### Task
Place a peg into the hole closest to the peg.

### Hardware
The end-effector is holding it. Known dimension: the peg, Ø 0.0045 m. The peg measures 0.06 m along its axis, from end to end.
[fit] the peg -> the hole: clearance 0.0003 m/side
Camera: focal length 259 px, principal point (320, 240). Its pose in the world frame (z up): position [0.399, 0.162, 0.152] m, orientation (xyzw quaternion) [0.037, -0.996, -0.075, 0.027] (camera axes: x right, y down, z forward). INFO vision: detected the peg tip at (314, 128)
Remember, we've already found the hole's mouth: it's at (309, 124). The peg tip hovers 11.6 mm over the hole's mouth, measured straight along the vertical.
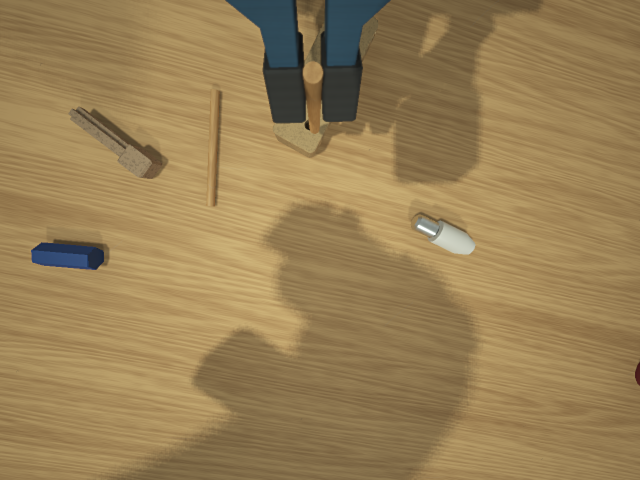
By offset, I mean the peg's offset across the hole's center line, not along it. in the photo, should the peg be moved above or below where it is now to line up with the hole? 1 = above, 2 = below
1
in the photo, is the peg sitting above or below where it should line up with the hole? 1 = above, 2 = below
2
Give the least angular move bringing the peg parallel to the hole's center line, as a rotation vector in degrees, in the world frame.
[4, -2, 0]
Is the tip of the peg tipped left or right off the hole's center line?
Right
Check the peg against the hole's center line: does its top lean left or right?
Left
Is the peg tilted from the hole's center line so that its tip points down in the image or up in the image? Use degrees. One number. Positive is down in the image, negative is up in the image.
-4
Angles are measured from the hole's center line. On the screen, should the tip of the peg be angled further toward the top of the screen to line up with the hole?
No
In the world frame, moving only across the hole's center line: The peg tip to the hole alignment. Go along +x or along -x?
+x
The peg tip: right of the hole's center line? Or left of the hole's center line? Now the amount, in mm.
2.2 mm right
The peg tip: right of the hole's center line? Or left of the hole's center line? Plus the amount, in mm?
2.2 mm right
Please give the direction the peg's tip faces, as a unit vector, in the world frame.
[-0.03, -0.06, -1.00]
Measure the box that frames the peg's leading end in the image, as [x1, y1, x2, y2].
[309, 123, 319, 133]
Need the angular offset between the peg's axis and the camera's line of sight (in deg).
11
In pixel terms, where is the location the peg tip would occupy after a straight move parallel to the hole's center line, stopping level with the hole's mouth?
(314, 135)
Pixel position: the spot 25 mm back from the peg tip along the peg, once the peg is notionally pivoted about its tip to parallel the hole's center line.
(316, 109)
